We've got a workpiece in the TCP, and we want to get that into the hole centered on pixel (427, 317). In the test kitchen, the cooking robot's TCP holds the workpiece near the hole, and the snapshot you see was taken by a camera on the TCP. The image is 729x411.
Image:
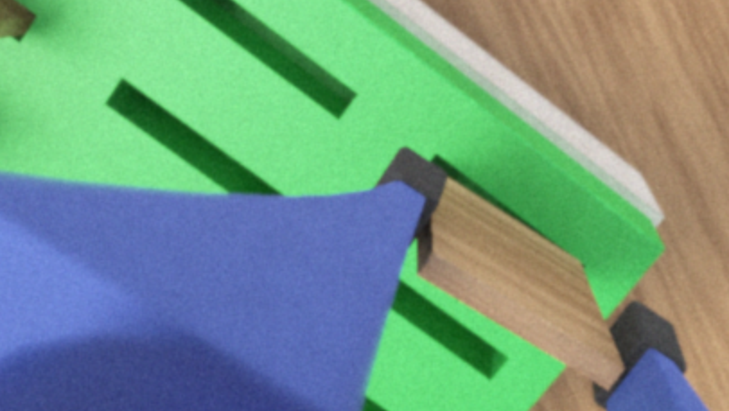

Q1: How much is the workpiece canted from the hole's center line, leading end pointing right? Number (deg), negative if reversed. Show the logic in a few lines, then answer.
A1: Leading end at [499, 222]
30 mm back along its center line: [514, 285]
If it were straight, that would be at [496, 271]
The difference has a component of 20.0 px right
At about 6.77 px/mm, that's 20.0 / 6.77 = 3.0 mm
Its rear end leans asin(3.0 / 30) = 6° that way, so its leading end points left
Final answer: -6
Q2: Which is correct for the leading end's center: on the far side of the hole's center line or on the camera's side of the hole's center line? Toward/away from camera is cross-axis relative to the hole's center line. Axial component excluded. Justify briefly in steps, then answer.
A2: Leading end at [499, 222], hole at [427, 317]
Gap along the axis ≈ 4.6 mm
Pushed straight in, it lands at [500, 216]
Its miss has a component of 111.0 px towards the camera
Scale that way ≈ 5.3 px/mm
Offset = 111.0 / 5.3 = 20.9 mm
Final answer: Camera's side
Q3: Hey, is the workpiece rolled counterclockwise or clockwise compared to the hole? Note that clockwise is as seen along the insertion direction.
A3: Counterclockwise
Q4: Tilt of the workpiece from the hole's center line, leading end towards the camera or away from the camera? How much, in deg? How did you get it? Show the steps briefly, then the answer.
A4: If it were straight, the workpiece would be seen about 14° from end-on
It's seen about 18° from end-on
Its rear end leans 18 - 14 = 4° away from the camera, so its leading end points towards the camera
Final answer: Towards, 4°
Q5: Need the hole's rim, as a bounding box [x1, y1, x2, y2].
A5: [343, 250, 509, 380]
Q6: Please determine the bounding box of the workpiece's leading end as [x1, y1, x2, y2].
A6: [416, 164, 579, 278]
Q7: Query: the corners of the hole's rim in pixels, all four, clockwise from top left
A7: [361, 250], [509, 358], [490, 380], [343, 275]
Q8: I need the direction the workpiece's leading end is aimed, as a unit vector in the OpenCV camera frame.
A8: [-0.09, -0.36, 0.93]
